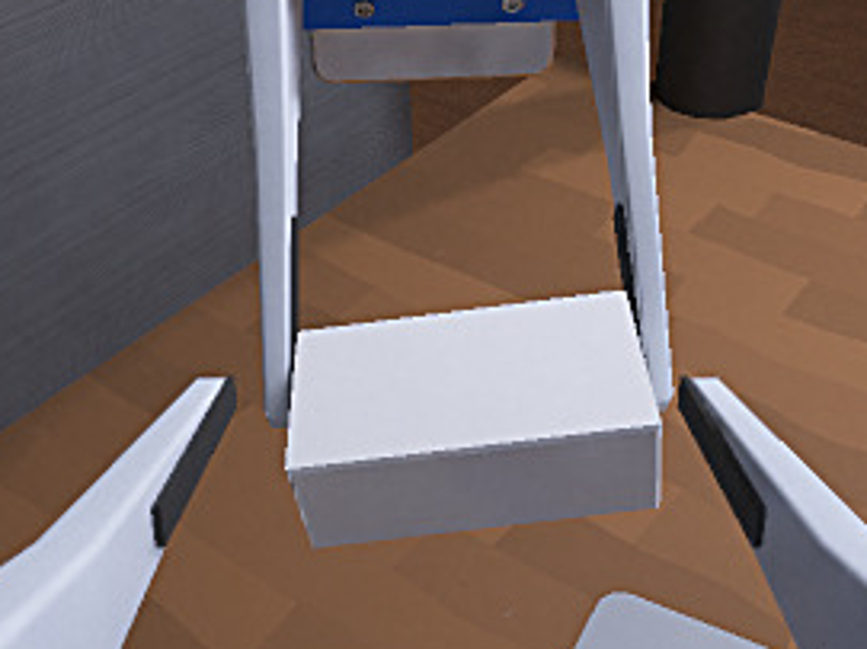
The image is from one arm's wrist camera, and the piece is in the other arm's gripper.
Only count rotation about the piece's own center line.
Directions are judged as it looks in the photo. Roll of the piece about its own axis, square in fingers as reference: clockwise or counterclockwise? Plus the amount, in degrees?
counterclockwise, 6.2 degrees
